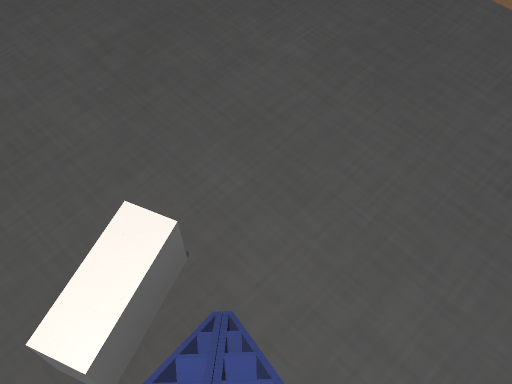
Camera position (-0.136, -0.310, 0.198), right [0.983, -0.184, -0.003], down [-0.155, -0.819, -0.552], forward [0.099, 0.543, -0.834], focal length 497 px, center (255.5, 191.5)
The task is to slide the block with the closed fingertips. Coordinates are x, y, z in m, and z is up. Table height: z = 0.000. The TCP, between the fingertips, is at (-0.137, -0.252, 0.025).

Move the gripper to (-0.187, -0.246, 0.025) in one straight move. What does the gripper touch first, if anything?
The block

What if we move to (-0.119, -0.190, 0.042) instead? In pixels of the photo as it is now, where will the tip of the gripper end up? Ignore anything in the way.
(242, 153)

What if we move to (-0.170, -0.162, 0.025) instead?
(121, 144)
